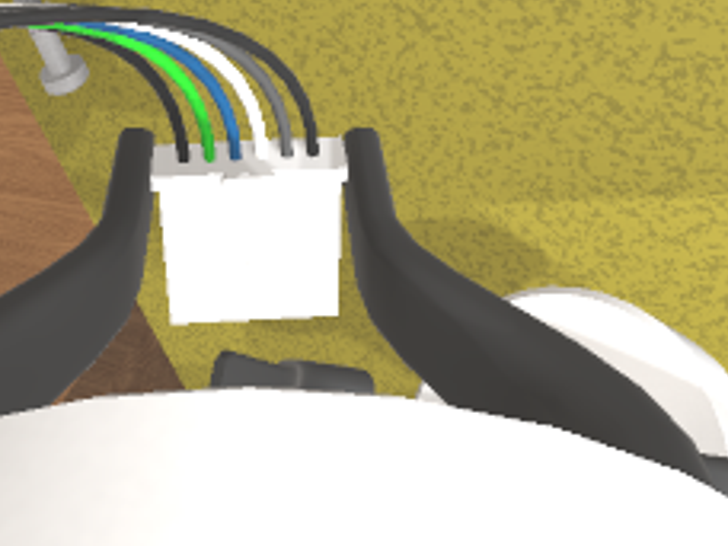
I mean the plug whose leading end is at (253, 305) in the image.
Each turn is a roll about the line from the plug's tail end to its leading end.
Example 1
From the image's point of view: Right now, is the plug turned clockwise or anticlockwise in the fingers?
anticlockwise
